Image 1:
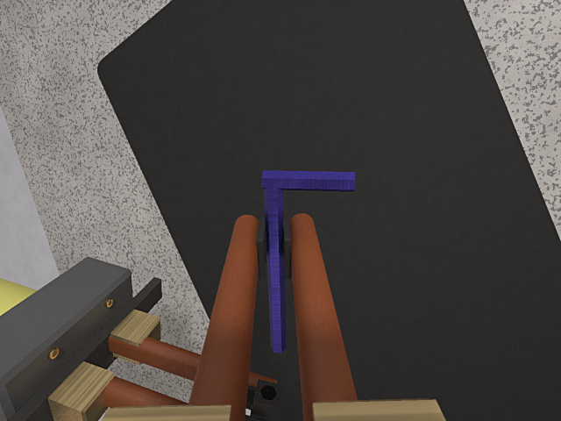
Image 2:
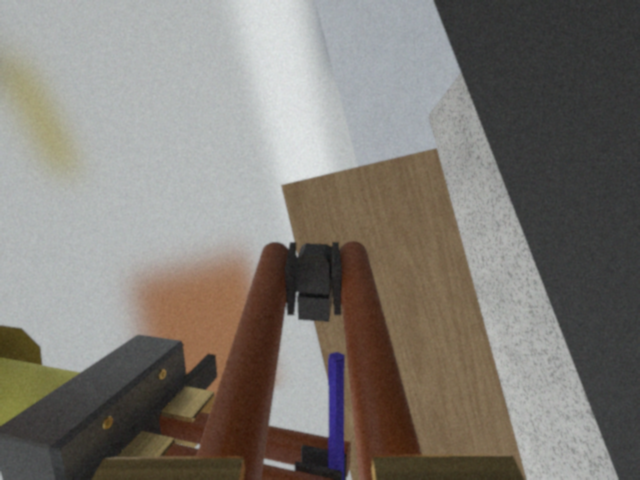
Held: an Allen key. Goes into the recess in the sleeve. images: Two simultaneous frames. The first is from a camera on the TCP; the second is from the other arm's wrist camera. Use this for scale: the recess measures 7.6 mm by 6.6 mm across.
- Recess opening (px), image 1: [268, 392]
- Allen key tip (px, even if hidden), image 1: [278, 347]
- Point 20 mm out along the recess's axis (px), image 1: [276, 362]
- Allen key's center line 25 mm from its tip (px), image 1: [277, 302]
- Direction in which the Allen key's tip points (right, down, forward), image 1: [0.02, 0.91, 0.41]
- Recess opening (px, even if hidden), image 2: [315, 310]
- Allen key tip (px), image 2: [336, 356]
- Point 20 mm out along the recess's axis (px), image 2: [316, 354]
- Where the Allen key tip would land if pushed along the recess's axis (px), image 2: [337, 311]
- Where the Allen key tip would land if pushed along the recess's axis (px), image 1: [271, 377]

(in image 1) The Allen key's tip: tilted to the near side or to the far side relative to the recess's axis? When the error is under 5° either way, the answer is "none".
none

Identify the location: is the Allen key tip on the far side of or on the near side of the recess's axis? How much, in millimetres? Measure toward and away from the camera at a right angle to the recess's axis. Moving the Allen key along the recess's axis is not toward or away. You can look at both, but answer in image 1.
7 mm to the far side

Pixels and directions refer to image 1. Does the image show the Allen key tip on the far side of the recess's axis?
Yes

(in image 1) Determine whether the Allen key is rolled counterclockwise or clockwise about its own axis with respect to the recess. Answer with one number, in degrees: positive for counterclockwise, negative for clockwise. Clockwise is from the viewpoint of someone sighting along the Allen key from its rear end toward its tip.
0

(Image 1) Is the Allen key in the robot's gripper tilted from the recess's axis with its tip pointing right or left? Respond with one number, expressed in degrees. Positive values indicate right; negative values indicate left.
12

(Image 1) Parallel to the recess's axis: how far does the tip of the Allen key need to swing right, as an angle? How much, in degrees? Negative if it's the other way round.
-12

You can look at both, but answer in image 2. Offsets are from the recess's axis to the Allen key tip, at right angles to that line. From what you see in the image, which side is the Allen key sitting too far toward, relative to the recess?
The right

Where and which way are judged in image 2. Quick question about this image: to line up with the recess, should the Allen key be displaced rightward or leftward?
It should be displaced leftward.
